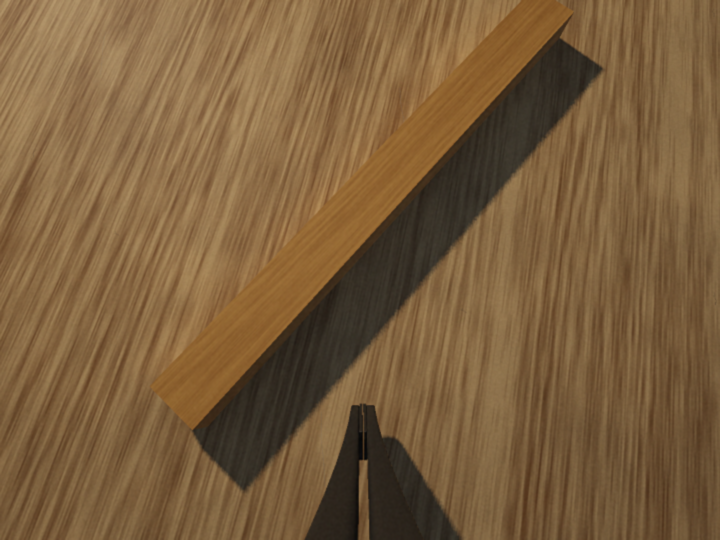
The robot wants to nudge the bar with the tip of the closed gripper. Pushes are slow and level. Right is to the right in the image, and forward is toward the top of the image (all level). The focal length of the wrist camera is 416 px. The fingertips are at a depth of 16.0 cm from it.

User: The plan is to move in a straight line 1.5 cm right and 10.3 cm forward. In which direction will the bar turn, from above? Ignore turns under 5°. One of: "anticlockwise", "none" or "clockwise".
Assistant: none
